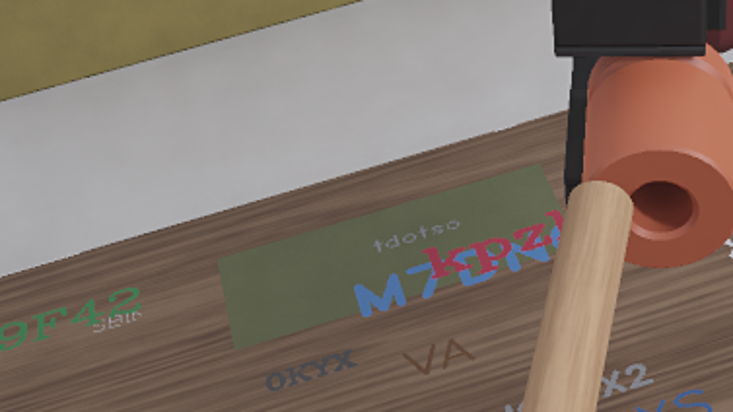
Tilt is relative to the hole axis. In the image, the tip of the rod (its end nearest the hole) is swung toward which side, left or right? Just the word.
right
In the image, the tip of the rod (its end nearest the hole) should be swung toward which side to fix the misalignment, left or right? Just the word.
left
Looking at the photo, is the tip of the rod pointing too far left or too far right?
It's pointing too far right.
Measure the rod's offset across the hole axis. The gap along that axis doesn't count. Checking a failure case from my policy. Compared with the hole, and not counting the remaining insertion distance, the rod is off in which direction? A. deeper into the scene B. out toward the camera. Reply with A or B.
B
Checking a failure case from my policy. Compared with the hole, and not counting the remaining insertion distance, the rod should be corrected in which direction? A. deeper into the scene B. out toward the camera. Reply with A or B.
A
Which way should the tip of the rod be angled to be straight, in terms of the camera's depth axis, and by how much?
Away from the camera, 4°
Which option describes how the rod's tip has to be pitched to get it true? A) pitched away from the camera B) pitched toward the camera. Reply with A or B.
A
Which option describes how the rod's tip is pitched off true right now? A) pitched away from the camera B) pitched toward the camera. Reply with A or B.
B
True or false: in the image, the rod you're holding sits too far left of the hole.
True
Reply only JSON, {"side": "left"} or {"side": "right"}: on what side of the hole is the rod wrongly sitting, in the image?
{"side": "left"}
